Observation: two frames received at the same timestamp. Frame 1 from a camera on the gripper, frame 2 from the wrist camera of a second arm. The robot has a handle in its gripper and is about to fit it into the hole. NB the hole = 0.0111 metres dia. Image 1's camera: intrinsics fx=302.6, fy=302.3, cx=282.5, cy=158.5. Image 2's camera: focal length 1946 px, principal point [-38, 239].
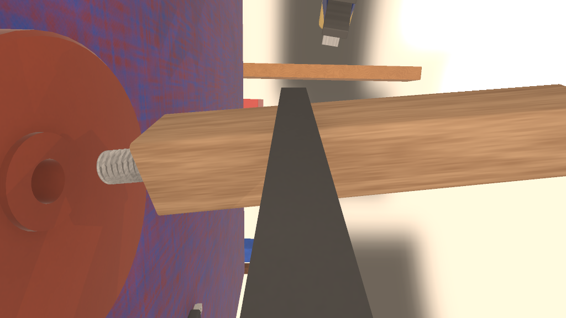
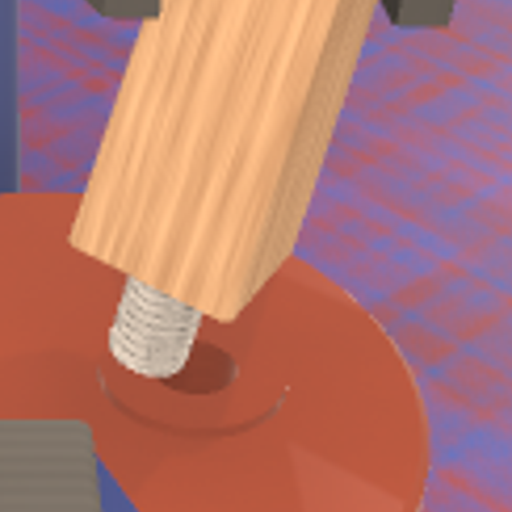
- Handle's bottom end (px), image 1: [108, 167]
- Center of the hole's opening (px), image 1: [49, 181]
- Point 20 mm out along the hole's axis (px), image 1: [131, 182]
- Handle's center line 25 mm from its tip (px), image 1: [192, 160]
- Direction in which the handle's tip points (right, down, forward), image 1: [-0.99, 0.08, 0.14]
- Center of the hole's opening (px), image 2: [193, 366]
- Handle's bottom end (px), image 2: [146, 352]
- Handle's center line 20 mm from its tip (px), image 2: [191, 220]
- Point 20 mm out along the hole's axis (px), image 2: [206, 240]
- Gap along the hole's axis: 9 mm
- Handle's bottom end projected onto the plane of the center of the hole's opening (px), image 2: [141, 406]
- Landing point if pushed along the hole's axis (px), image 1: [76, 167]
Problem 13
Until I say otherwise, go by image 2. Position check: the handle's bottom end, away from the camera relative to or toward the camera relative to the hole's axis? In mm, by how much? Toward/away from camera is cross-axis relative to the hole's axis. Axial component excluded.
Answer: 9 mm toward
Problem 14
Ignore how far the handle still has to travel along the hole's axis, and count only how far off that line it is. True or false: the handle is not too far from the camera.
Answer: True
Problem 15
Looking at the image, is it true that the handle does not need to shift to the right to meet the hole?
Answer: No
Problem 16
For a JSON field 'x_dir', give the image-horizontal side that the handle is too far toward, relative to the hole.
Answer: left
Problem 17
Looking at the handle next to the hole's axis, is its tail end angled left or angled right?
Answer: Right
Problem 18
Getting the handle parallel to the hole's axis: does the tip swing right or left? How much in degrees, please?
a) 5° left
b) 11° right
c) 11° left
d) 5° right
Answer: b
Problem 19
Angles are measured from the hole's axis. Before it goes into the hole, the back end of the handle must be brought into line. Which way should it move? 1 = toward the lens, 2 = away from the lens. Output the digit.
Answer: 1
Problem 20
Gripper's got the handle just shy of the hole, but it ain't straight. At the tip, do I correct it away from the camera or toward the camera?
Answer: Away
